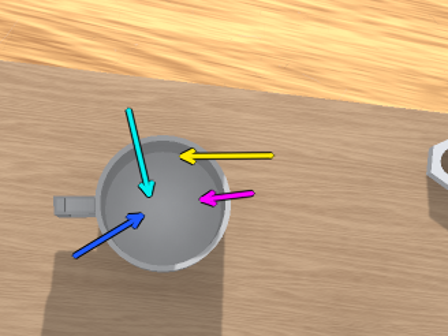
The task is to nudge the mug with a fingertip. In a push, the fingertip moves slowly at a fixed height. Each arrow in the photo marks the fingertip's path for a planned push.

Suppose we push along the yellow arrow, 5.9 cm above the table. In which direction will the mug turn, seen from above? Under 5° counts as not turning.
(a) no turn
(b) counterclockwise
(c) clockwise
b

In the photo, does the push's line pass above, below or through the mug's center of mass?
Above it

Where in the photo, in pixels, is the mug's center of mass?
[154, 207]

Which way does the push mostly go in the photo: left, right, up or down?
left

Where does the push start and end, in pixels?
From [271, 155] to [182, 156]
